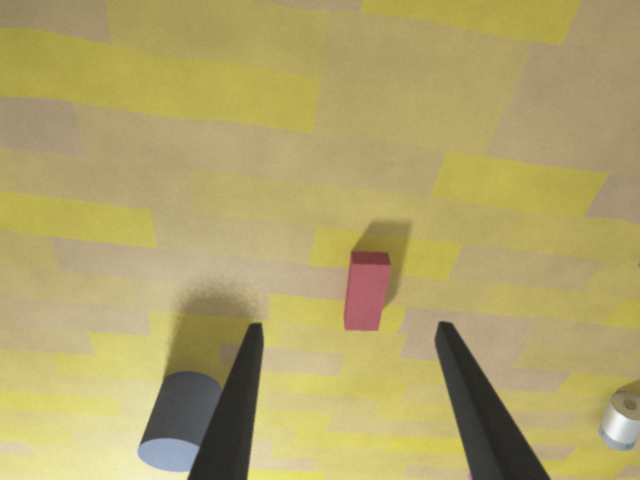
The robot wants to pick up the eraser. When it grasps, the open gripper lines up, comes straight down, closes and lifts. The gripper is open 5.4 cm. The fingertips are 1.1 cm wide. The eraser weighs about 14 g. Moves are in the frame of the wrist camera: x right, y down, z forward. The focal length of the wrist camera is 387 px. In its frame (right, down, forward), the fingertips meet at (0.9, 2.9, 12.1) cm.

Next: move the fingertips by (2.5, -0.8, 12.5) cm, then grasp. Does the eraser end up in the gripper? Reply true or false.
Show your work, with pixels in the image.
Open fingertips: (331, 272) and (416, 272)
Their height above the table: 0.4 cm
Way in: clear.
The fingers overlap it by 0.9 cm from their tips.
Width at the pads: 2.4 cm
Once gripped, the pads press on it about 5° from head-on.
Weight: about 14 g
Center of mass: (365, 293), 1.5 cm horizontally from the middle of where it's gripped
The pads can hold that.
Answer: true

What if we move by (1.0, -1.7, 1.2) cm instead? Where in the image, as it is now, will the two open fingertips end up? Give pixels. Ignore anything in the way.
(297, 273) and (454, 272)

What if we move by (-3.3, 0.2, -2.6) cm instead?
(114, 363) and (334, 362)

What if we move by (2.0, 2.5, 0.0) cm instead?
(327, 412) and (500, 411)

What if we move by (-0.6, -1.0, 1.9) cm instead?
(254, 292) and (403, 291)

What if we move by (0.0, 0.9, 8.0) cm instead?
(285, 311) and (390, 311)

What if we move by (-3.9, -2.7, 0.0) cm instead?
(138, 245) and (312, 244)

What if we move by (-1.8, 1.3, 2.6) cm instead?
(225, 349) and (368, 348)
